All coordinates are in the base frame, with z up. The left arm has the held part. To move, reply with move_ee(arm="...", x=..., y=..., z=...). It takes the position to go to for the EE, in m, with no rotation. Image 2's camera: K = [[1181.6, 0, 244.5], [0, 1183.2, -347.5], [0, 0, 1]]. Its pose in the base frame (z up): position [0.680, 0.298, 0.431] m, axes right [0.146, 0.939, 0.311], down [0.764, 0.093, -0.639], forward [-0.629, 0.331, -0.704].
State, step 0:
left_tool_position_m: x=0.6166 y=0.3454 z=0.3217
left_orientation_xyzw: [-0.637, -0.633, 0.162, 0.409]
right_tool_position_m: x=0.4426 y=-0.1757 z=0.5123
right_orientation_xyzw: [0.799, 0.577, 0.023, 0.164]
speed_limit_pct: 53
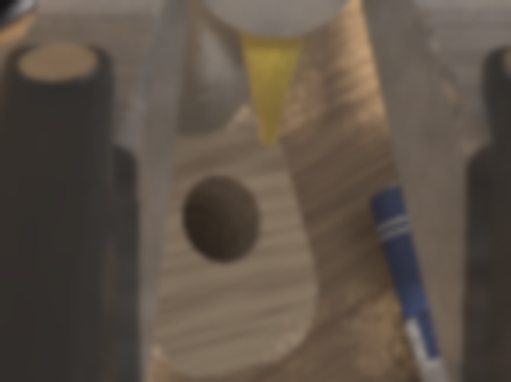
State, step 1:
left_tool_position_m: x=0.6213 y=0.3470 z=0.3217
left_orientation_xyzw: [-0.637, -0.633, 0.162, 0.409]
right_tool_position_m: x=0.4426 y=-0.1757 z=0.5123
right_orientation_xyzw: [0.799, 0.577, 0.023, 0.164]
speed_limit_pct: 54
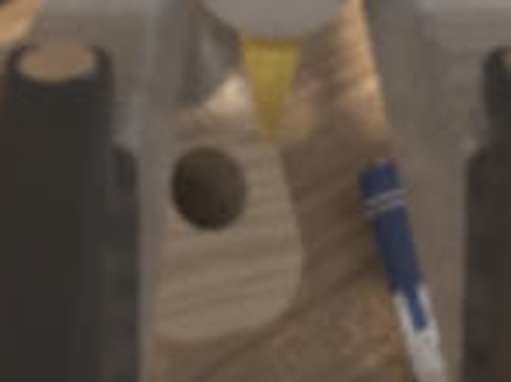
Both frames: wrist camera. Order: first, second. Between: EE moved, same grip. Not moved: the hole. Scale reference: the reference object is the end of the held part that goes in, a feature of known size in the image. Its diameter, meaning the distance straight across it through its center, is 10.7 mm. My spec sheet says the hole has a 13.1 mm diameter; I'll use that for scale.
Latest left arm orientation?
[-0.637, -0.633, 0.162, 0.409]
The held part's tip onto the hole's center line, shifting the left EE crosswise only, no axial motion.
move_ee(arm="left", x=0.6187, y=0.3477, z=0.3217)
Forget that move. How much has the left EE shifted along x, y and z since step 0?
x=0.0047 y=0.0016 z=0.0000
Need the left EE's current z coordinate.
0.3217 m
